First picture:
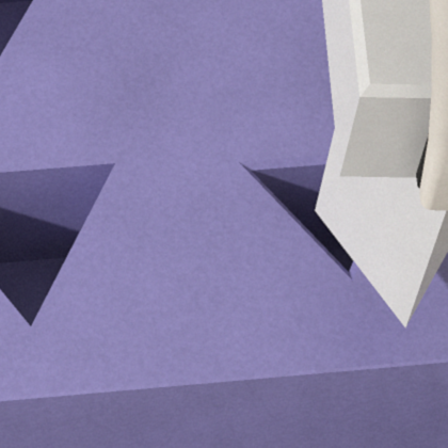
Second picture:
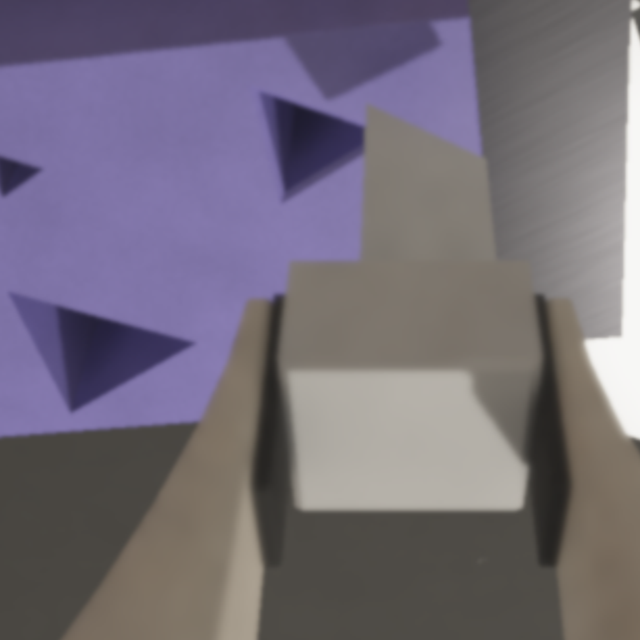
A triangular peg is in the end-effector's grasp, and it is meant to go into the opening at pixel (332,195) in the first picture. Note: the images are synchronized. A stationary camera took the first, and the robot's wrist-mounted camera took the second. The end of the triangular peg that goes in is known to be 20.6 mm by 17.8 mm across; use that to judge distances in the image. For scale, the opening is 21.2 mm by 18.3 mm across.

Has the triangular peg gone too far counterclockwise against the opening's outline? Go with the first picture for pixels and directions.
No

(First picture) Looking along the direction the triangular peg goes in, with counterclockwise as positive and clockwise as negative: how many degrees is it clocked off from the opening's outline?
-6.9°

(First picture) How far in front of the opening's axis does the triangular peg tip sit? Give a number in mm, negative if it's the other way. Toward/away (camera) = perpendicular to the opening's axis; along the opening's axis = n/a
13.4

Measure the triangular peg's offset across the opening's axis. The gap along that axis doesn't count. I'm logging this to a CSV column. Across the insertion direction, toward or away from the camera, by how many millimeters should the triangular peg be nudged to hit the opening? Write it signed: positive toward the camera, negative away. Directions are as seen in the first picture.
-13.4
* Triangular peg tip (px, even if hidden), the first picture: (395, 252)
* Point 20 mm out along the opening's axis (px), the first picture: (353, 111)
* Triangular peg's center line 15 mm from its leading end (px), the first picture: (415, 189)
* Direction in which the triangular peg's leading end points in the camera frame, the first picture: [0.00, 0.59, 0.81]
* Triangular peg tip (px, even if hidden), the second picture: (407, 155)
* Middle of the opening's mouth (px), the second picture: (308, 143)
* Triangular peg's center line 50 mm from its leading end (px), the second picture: (409, 423)
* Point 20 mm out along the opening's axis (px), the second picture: (299, 225)
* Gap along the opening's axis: 10.3 mm
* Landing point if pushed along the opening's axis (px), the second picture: (406, 115)
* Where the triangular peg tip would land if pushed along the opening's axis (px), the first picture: (382, 292)

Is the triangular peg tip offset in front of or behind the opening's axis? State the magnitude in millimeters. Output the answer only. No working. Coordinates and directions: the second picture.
In front, 6.7 mm
